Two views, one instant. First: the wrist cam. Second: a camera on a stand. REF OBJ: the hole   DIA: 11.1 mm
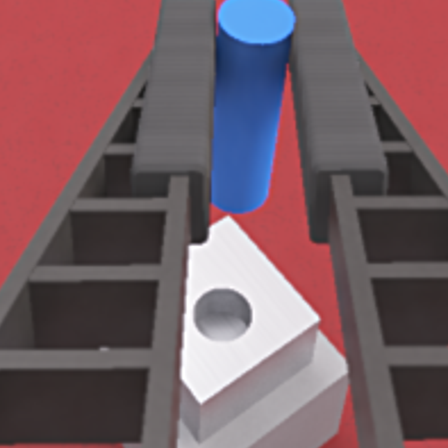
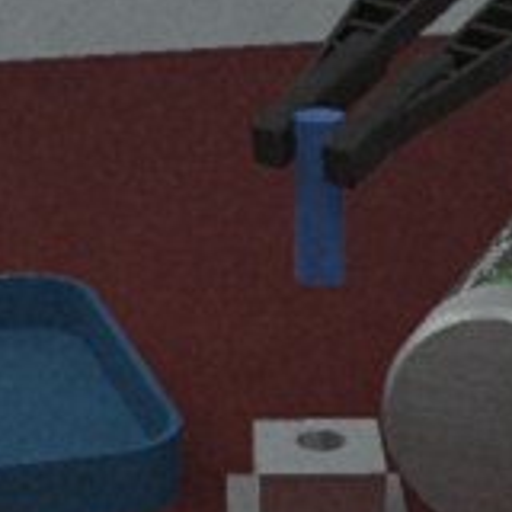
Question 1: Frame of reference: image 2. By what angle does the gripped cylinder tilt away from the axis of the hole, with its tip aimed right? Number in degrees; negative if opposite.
1.1
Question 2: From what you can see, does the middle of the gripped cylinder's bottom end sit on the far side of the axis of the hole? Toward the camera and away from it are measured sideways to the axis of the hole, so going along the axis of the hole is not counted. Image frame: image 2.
yes
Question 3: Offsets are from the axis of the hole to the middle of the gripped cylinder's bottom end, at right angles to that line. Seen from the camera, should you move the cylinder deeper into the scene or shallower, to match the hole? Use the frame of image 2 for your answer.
Shallower
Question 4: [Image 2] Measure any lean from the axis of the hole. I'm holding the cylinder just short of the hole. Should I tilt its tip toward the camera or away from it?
Away from the camera.
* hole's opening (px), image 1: (222, 314)
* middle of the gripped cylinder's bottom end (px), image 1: (236, 186)
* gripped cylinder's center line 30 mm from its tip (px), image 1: (253, 47)
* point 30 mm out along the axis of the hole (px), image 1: (228, 210)
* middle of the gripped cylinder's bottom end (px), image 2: (320, 277)
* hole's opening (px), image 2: (321, 440)
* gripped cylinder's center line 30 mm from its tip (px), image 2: (319, 140)
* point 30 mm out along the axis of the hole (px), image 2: (322, 307)
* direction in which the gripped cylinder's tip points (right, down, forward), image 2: [0.01, 0.99, 0.17]
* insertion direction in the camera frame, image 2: [-0.01, 0.98, 0.20]
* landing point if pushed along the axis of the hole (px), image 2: (318, 438)
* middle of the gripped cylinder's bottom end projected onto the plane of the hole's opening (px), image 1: (227, 316)
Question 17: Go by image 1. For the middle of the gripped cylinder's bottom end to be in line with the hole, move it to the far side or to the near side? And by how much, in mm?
far side, 0.4 mm
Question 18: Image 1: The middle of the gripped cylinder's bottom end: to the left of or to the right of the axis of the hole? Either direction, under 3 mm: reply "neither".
neither
